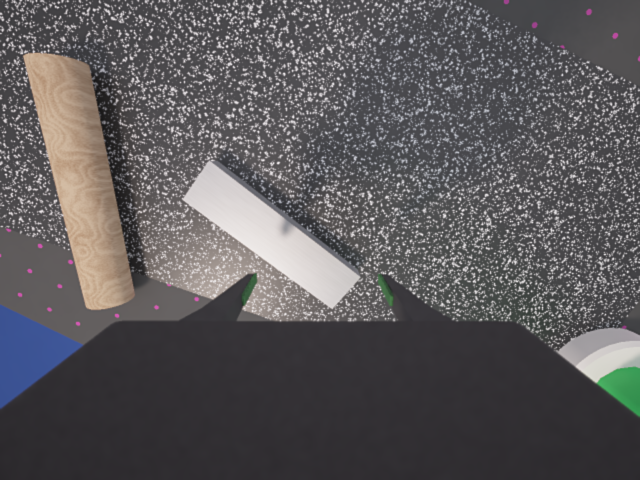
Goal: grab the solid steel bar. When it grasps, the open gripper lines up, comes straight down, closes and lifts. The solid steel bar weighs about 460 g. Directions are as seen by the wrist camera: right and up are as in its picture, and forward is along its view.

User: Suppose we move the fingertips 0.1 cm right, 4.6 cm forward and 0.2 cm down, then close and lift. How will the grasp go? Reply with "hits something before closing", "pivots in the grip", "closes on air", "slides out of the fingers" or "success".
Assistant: pivots in the grip

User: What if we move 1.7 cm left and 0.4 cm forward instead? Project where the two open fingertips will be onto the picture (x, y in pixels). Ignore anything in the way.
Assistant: [229, 276] and [346, 277]

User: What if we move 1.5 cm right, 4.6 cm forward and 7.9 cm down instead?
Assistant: [292, 378] and [385, 378]

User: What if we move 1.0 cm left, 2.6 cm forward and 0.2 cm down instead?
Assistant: [250, 275] and [354, 275]

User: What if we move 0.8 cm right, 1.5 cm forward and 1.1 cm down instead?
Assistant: [275, 292] and [385, 292]

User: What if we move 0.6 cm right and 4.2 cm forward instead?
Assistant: [278, 269] and [373, 270]

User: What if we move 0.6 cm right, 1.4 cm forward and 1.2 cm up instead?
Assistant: [271, 255] and [382, 255]
